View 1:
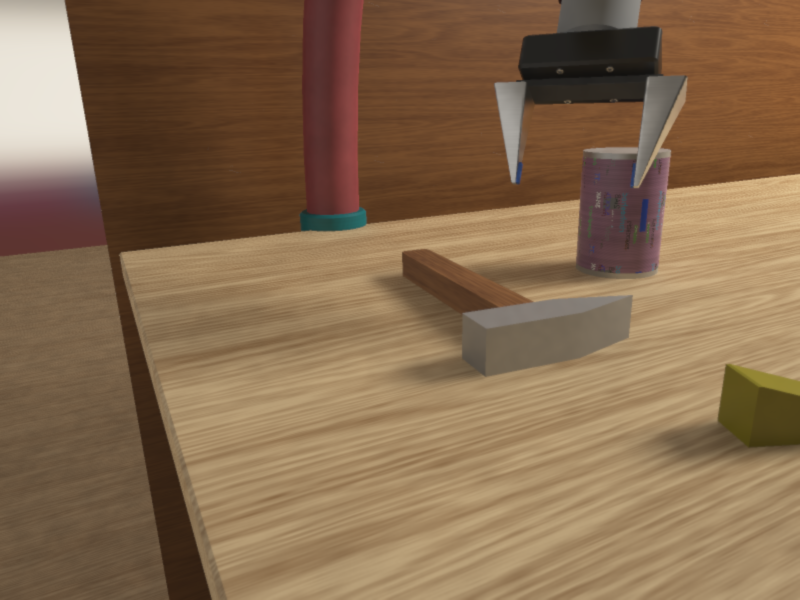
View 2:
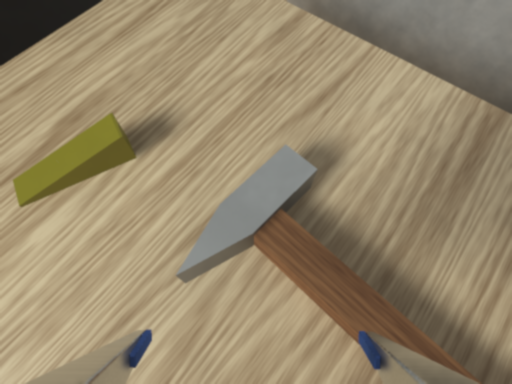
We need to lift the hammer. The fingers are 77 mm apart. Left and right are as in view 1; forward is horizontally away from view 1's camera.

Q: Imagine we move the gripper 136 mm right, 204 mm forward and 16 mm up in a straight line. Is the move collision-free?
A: No.
